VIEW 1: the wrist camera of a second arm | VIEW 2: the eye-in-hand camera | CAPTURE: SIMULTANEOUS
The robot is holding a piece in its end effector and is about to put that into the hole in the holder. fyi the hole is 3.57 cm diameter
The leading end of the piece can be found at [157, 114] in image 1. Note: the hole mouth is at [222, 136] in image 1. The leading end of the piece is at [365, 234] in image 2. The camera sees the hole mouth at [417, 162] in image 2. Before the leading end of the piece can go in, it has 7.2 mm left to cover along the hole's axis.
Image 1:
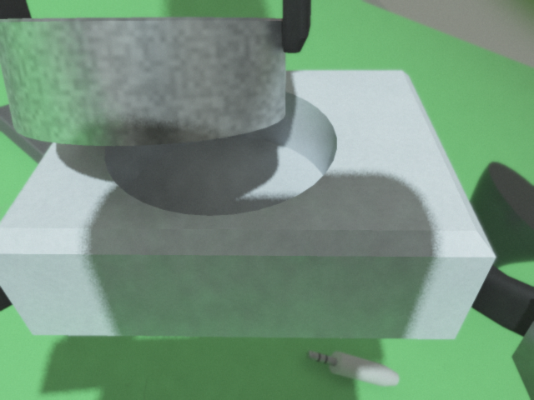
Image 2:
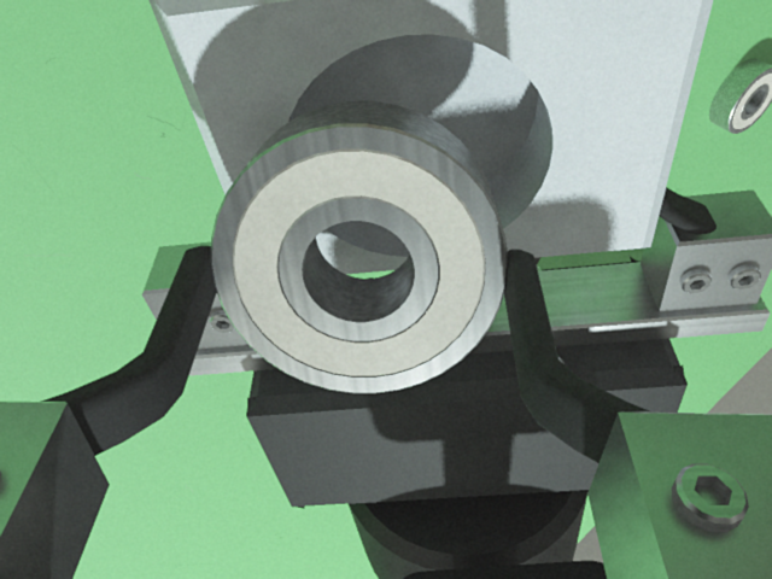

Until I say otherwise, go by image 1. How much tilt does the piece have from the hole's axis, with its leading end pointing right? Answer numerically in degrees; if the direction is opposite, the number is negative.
-4
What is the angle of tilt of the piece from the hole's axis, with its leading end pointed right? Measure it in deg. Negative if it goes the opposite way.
-4
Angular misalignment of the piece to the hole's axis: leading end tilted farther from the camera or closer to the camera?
closer
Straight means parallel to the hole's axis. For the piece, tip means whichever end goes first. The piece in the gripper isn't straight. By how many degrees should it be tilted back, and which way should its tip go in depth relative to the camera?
20°, tip away from the camera
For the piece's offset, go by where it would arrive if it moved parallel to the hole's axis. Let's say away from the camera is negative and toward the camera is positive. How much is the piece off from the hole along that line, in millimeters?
+3.5 mm
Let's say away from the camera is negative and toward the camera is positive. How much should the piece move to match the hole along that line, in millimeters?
-3.5 mm
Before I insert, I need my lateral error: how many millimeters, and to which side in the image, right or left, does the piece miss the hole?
8.8 mm, left
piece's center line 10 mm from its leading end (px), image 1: [150, 36]
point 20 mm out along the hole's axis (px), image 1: [210, 4]
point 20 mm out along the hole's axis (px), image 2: [425, 270]
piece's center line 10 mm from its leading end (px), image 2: [359, 266]
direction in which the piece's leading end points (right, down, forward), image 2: [0.04, -0.46, 0.89]
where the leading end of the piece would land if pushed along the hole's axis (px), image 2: [365, 198]
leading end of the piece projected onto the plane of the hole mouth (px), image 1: [166, 156]
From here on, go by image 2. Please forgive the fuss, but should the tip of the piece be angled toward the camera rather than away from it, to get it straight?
Yes
